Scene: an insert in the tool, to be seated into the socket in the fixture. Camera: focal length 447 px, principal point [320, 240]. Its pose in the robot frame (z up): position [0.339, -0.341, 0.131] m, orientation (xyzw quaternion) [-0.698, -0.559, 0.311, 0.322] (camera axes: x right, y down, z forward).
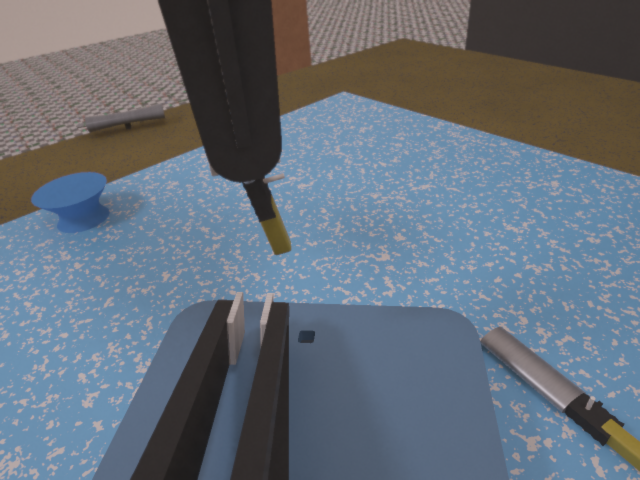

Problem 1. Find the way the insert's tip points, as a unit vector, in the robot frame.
[-0.04, 0.19, -0.98]
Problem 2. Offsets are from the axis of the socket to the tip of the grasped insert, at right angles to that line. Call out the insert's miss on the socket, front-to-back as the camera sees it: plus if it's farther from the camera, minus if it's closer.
+1.0 mm
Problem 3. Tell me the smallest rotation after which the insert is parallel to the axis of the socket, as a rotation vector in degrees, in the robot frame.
[-11, -2, 0]
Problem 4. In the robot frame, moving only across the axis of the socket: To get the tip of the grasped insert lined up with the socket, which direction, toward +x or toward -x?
+x
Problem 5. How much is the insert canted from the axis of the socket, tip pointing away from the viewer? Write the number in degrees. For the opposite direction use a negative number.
3
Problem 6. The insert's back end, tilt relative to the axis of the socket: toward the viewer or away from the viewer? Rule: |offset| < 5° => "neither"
neither
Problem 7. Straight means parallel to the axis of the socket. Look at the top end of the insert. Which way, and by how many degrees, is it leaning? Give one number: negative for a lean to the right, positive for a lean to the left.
+11°
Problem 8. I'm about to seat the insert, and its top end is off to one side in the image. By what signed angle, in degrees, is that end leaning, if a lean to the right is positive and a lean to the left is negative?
-11°
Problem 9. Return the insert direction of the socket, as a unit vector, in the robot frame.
[0.00, 0.00, -1.00]
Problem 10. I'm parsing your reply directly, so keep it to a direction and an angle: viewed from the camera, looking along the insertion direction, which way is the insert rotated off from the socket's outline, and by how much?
counterclockwise 13°
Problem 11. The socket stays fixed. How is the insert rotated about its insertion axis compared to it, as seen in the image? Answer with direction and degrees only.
counterclockwise 13 degrees
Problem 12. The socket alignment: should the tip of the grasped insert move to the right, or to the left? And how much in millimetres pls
3.2 mm right
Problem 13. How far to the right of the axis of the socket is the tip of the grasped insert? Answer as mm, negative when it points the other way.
-3.2
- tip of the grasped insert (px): [282, 247]
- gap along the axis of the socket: 36.8 mm
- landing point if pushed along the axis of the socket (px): [296, 336]
